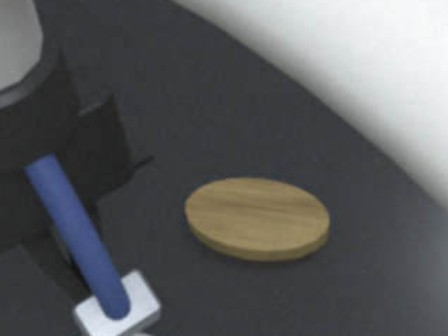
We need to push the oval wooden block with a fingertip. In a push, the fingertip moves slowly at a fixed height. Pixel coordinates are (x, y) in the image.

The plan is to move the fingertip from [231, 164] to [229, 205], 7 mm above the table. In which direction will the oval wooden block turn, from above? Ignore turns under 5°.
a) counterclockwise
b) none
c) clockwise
a
